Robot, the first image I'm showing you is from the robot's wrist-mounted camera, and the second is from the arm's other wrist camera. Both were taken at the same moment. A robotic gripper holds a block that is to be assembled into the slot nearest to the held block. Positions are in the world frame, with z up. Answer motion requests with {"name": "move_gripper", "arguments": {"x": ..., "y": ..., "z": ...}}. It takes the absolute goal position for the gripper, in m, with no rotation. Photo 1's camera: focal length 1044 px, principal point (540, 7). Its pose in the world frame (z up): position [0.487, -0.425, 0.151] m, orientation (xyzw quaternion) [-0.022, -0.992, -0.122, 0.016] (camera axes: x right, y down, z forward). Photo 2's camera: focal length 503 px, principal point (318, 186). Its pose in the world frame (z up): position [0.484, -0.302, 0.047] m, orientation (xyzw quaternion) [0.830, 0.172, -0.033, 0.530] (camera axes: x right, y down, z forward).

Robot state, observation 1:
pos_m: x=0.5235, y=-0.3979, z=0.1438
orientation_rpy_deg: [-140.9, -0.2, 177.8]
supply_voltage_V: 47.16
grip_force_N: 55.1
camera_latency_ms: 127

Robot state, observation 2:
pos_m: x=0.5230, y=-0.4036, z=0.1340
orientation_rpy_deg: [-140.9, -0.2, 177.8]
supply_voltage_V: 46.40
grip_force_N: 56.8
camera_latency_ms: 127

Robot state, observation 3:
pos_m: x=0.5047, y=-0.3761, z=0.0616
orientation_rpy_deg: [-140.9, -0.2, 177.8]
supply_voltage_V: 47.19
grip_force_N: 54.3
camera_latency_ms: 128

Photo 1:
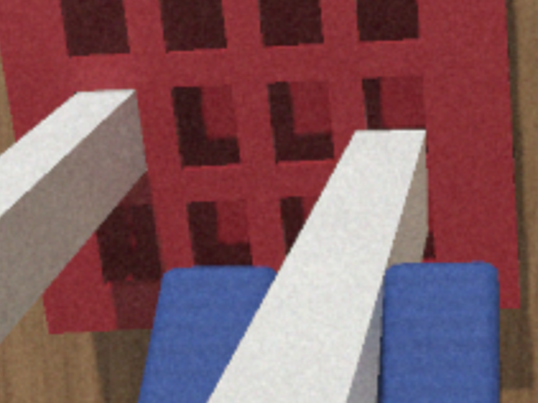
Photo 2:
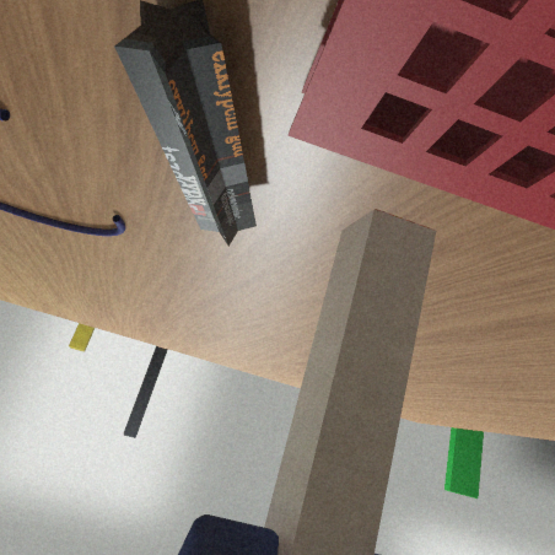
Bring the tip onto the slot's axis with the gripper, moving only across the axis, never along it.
{"name": "move_gripper", "arguments": {"x": 0.5076, "y": -0.3735, "z": 0.0616}}

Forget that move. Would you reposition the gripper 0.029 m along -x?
{"name": "move_gripper", "arguments": {"x": 0.4757, "y": -0.3761, "z": 0.0616}}

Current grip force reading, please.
54.3 N

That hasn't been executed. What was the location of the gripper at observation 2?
x=0.5230, y=-0.4036, z=0.1340
